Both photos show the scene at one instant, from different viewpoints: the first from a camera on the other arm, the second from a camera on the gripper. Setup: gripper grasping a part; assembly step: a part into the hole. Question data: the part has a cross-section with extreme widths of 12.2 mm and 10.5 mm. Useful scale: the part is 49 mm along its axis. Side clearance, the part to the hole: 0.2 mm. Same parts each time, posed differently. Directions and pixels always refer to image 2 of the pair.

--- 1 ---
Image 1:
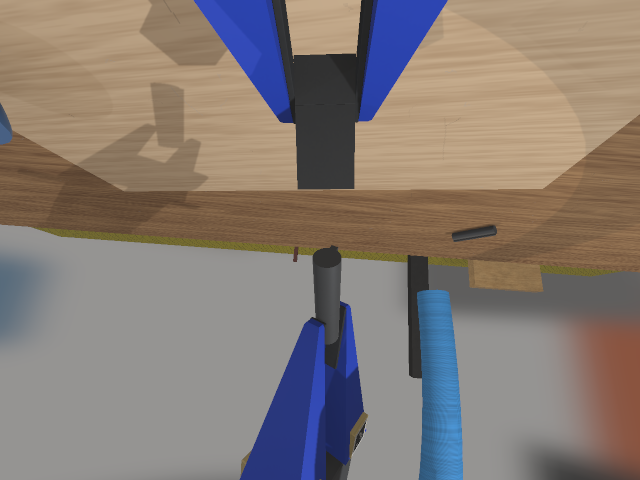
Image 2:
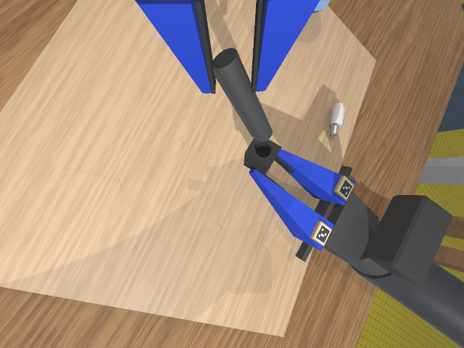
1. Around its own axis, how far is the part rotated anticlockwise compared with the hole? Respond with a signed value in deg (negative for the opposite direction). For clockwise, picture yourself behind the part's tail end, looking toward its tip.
25
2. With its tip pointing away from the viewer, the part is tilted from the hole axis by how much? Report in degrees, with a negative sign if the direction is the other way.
-7
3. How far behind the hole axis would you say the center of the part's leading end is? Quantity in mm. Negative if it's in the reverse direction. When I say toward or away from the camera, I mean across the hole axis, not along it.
0.6
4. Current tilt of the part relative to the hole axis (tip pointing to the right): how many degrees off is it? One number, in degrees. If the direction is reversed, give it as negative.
27
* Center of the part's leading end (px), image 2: (263, 133)
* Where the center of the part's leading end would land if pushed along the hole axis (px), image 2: (259, 147)

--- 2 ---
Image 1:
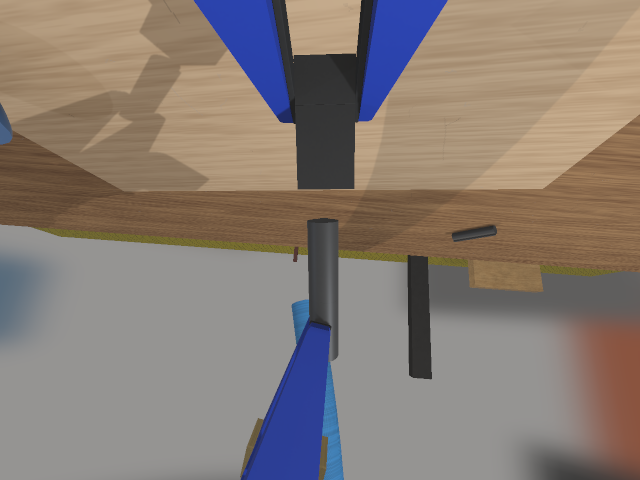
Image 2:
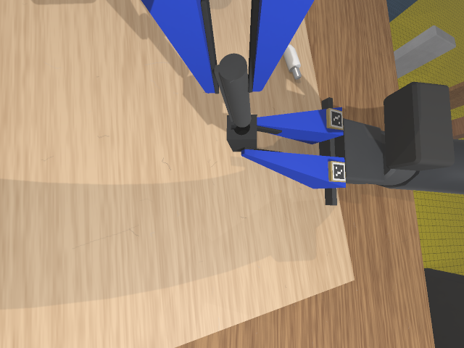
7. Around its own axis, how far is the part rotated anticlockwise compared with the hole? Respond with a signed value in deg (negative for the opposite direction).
2
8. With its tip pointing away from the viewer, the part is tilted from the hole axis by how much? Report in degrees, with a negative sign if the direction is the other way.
0
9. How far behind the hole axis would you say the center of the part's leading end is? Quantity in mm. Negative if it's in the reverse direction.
1.0
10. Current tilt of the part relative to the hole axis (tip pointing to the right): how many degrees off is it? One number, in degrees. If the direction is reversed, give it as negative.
0
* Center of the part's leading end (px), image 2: (242, 119)
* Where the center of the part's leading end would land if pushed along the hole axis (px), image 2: (243, 125)

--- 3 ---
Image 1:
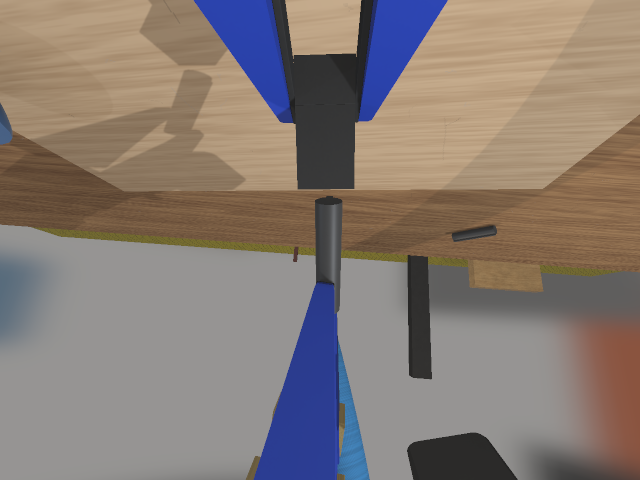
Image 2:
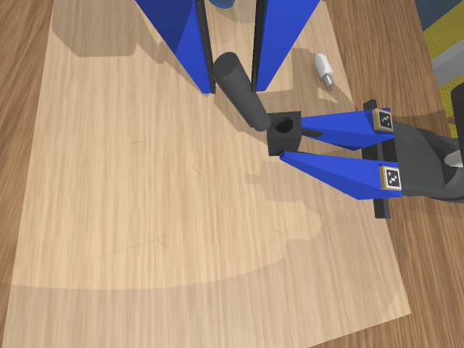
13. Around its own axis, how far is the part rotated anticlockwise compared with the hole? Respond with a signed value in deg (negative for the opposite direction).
3
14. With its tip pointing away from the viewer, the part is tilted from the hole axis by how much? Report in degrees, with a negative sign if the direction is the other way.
-1
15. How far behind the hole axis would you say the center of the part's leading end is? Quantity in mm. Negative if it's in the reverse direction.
-0.3
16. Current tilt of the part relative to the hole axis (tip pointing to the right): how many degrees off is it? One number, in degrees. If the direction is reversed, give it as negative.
12
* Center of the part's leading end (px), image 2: (261, 123)
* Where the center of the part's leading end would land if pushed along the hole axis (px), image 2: (262, 127)

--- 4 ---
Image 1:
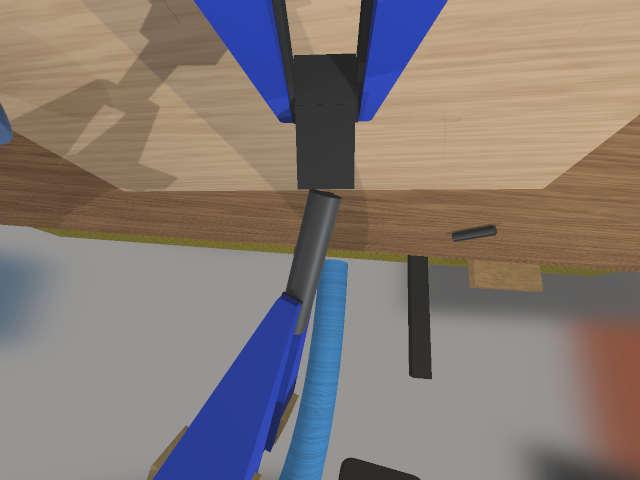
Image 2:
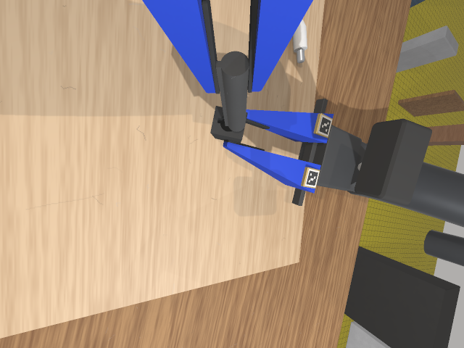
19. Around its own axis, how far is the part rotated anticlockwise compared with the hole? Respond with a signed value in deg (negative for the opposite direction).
13
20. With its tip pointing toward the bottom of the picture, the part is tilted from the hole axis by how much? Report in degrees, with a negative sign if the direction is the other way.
16
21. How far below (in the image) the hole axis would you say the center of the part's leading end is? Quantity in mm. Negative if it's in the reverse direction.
0.8
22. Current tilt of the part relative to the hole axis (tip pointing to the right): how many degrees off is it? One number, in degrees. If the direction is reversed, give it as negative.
2
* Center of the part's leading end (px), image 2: (236, 123)
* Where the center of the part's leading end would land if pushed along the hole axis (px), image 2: (236, 124)

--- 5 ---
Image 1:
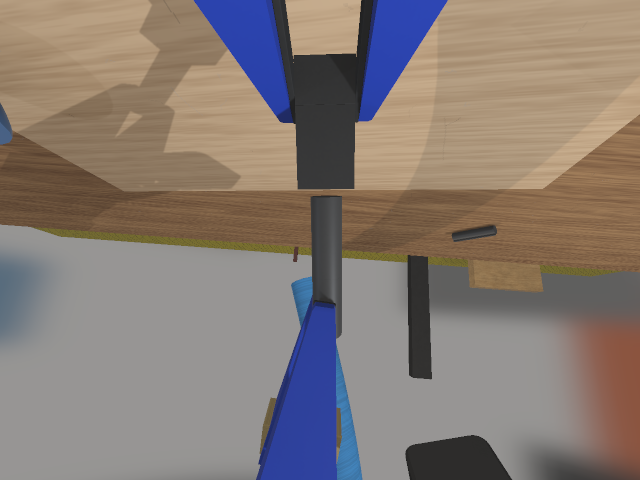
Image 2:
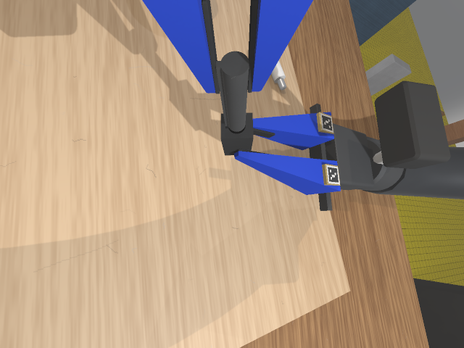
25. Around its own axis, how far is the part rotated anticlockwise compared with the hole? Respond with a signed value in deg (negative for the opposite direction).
0
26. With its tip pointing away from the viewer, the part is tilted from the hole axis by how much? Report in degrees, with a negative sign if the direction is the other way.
0
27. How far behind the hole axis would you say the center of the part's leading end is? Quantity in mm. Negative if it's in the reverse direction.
0.0
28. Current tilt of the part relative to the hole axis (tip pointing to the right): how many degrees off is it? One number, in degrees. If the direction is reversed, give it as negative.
0
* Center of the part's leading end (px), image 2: (236, 123)
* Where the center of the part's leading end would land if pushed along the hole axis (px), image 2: (236, 125)

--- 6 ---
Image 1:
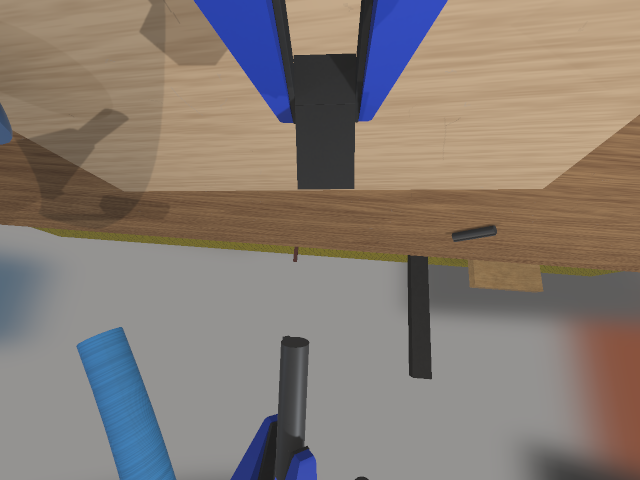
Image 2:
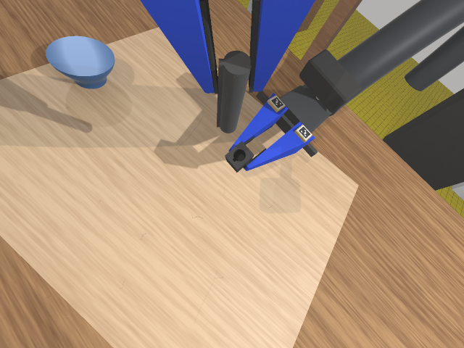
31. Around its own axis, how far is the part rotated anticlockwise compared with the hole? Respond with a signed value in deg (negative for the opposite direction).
-40
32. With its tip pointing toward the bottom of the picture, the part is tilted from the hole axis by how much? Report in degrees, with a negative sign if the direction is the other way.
9
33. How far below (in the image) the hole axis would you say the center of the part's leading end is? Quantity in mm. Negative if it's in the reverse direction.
-9.2
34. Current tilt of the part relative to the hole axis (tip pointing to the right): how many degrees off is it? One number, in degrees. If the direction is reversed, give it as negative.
-6
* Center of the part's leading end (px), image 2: (228, 125)
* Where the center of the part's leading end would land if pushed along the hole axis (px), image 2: (230, 145)
